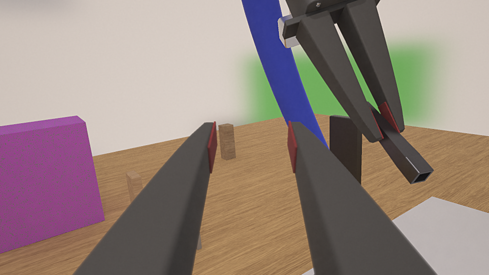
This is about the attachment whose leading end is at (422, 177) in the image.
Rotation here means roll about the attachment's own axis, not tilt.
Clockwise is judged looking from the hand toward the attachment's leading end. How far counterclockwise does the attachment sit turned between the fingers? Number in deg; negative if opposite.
16.0
